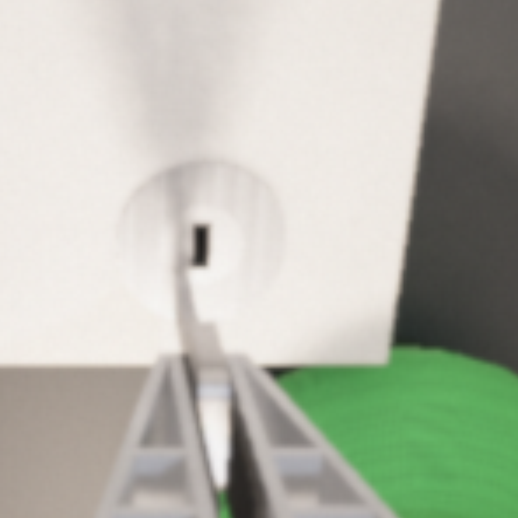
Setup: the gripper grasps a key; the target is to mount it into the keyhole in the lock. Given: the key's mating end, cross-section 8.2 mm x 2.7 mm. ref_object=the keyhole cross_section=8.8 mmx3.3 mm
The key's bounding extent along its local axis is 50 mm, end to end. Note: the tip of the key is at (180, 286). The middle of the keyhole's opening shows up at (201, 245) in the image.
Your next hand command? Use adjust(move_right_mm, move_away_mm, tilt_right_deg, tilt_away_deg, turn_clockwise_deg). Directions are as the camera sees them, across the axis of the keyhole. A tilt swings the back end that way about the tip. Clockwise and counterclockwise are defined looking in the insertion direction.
adjust(5.2, -6.4, 0, 0, 0)

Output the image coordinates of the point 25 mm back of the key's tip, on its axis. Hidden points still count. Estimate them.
(194, 351)

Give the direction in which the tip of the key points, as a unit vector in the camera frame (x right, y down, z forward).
[0.01, -0.42, 0.91]

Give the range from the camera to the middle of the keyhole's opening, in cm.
17.6 cm

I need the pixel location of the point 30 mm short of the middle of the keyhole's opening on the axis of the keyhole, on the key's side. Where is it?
(223, 321)

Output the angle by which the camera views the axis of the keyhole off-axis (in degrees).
22°

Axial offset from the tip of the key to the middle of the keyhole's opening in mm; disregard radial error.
0 mm

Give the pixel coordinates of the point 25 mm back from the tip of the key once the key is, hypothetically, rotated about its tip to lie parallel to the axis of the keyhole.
(195, 351)

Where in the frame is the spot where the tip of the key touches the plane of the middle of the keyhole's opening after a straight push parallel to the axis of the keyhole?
(180, 285)
